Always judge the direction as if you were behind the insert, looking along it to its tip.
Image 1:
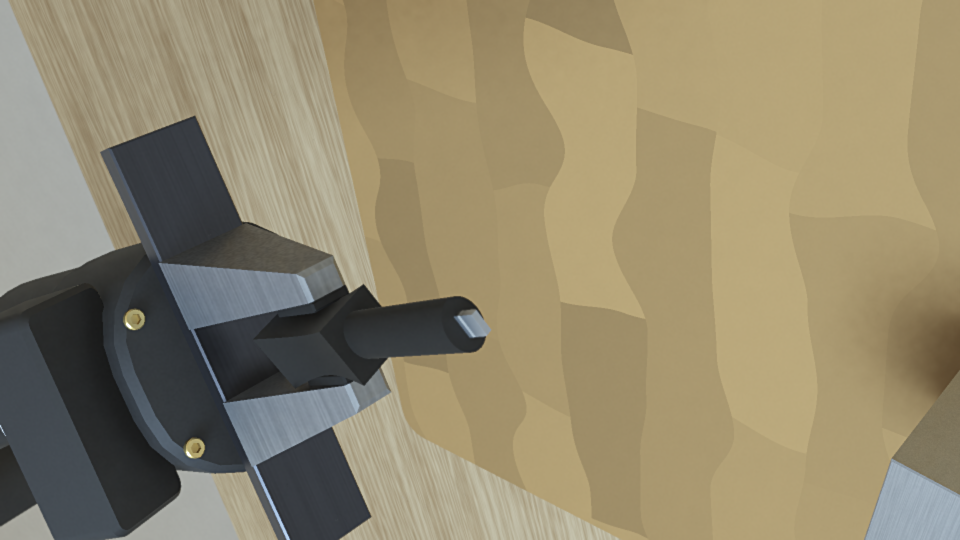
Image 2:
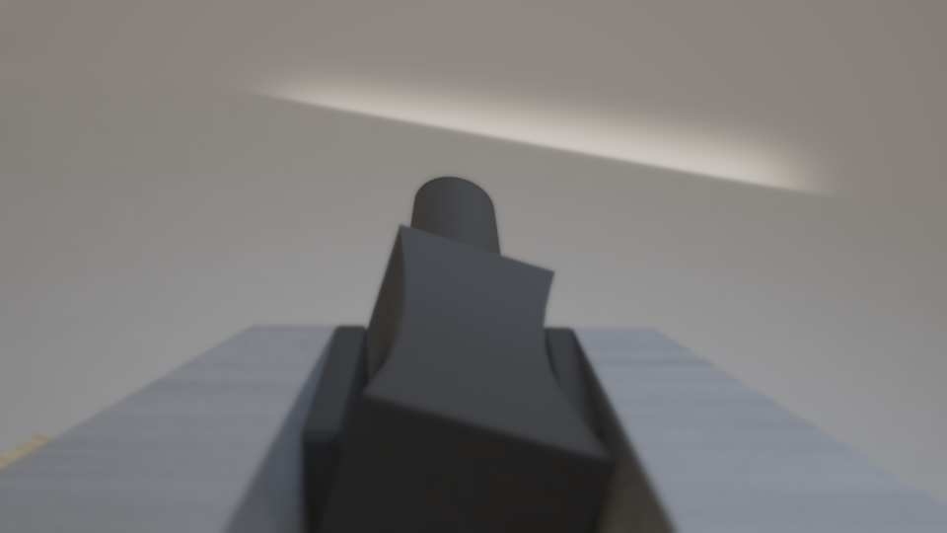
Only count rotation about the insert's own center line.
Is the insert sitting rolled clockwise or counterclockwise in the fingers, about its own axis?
clockwise
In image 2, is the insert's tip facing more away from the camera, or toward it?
away
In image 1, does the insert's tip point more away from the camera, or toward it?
toward
